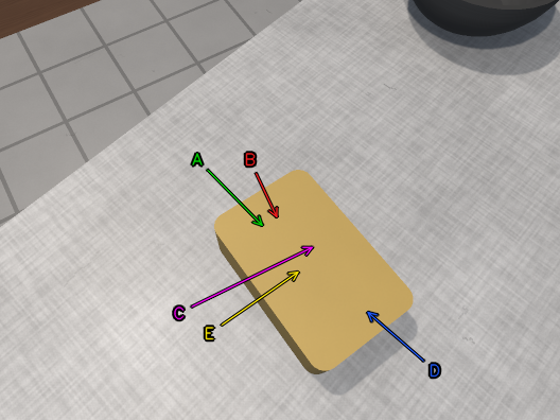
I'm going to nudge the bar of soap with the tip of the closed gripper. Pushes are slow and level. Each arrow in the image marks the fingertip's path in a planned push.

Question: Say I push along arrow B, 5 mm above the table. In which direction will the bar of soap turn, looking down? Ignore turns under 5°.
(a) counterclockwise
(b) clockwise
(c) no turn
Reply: c
